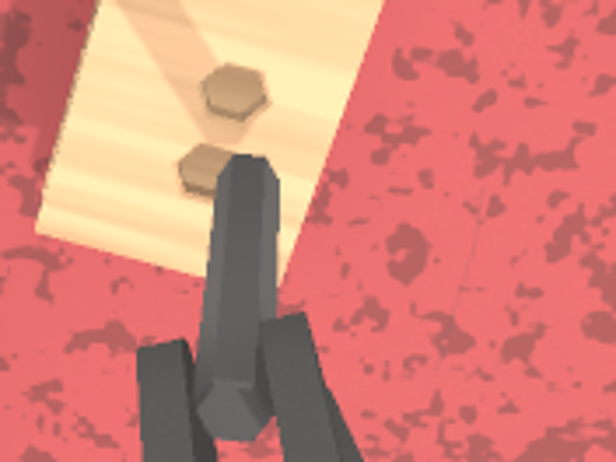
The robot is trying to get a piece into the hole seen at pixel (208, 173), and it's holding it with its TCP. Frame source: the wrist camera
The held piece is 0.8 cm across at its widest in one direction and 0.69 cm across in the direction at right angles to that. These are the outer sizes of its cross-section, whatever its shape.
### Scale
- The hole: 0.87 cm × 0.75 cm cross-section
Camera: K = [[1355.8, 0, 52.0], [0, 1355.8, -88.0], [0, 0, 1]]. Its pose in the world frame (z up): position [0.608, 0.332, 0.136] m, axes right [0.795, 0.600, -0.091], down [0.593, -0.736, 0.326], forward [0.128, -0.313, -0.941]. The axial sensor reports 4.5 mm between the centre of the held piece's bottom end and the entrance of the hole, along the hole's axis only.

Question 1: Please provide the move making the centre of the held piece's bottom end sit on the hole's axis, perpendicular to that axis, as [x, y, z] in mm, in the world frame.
[-2.5, -4.9, 0.0]
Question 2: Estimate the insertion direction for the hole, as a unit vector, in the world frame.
[0.00, 0.00, -1.00]
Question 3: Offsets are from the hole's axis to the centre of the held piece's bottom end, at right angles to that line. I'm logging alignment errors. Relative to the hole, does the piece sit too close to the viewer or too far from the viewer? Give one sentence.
It sits too close to the viewer.
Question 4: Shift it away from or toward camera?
Away
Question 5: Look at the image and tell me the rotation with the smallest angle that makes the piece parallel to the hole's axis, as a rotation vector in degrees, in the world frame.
[-2, 4, 0]
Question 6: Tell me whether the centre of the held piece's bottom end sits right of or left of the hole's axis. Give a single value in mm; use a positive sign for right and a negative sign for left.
5.2
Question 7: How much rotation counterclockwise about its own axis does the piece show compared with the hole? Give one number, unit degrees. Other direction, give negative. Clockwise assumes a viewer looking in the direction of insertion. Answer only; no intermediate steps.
15
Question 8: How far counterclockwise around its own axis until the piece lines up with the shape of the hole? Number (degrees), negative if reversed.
-15
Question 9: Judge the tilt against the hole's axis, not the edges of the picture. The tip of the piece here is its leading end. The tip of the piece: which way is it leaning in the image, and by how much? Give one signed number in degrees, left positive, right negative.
-4°
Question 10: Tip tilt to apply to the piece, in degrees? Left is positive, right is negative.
+4°
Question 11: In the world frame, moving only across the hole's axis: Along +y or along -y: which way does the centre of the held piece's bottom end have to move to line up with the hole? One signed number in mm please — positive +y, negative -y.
-4.9
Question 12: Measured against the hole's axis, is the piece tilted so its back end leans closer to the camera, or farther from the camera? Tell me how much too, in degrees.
1 degree closer
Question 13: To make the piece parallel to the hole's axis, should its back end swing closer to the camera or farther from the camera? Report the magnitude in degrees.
1 degree farther
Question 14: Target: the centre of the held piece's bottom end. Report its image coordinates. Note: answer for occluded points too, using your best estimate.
[248, 177]
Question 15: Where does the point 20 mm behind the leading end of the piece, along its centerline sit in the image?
[242, 262]
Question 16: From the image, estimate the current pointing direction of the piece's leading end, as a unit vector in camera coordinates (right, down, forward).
[0.17, -0.31, 0.94]
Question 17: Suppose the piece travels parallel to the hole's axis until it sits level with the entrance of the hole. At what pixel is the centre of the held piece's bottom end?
[247, 159]
